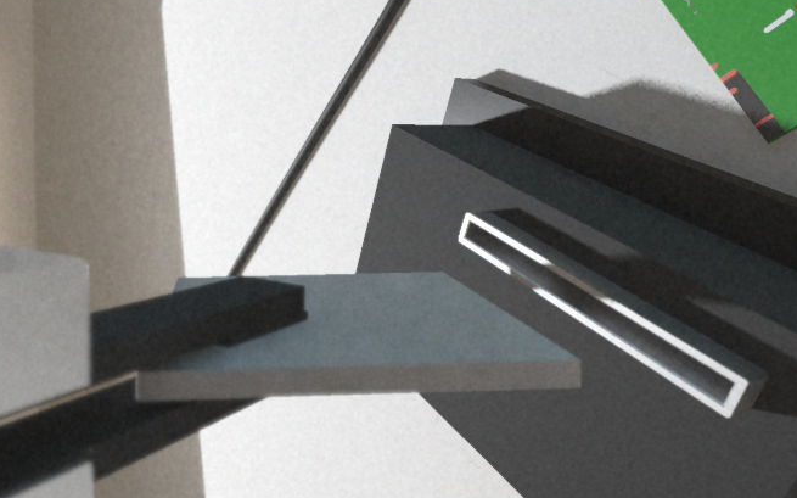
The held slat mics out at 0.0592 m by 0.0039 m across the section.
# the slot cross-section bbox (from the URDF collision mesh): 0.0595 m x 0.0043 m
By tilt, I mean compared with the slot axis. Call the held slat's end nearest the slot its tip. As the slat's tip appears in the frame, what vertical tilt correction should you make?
Tip tilted up
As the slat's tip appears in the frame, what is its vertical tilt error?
Tip tilted down
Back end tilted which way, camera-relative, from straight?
Away from the camera.
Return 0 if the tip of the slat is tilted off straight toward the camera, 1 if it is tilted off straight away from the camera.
0
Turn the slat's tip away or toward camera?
away
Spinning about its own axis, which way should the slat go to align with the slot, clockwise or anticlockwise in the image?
It should go clockwise.
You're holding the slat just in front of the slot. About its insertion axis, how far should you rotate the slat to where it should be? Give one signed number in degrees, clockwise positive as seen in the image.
+20°
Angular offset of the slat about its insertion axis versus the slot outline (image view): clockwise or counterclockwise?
counterclockwise
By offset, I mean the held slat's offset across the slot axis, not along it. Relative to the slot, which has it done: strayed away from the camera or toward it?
away
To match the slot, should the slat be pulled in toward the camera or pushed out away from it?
Pulled in
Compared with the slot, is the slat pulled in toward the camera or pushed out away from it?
Pushed out
